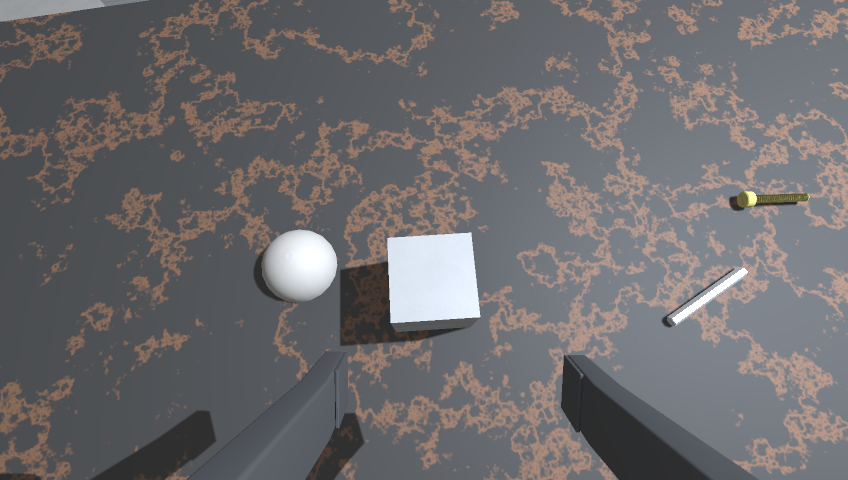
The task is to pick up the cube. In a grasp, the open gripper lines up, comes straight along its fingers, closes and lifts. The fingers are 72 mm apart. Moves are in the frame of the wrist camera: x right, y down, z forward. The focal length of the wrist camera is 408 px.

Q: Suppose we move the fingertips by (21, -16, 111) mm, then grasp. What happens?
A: A finger hits the cube on the way in.

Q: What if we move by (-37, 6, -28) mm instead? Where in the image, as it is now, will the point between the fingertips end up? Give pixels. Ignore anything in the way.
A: (325, 439)
